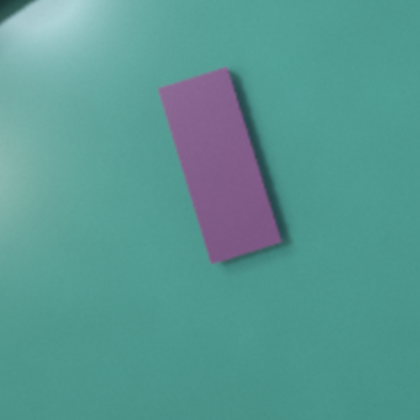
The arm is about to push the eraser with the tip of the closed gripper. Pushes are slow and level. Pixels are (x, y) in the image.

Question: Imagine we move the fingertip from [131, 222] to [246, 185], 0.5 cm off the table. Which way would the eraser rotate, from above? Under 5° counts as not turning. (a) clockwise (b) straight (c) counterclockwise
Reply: c
